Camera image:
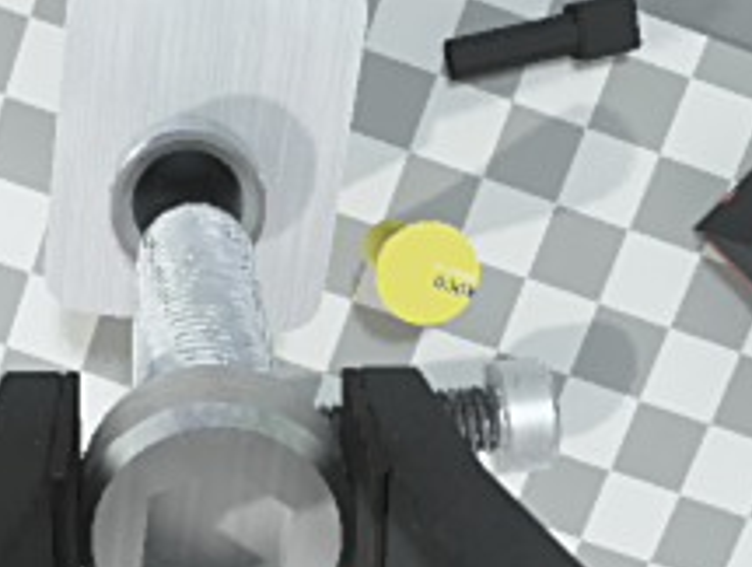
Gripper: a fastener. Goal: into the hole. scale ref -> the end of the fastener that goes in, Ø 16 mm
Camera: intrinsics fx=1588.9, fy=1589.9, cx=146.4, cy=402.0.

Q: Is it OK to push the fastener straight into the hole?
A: Yes. It's lined up and straight, so slide it straight in.
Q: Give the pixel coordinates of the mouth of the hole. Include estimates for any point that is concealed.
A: (188, 207)
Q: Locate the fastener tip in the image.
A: (195, 258)
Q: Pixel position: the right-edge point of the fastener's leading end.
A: (248, 254)
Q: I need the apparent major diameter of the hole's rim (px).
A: 113
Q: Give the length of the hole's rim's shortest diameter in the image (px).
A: 109
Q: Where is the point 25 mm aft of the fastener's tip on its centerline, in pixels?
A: (199, 318)
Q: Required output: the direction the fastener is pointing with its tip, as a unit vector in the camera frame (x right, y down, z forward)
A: [0.01, -0.37, 0.93]
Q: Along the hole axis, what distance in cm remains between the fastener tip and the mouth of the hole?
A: 2.64 cm
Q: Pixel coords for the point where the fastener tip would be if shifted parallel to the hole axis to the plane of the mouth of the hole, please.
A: (191, 207)
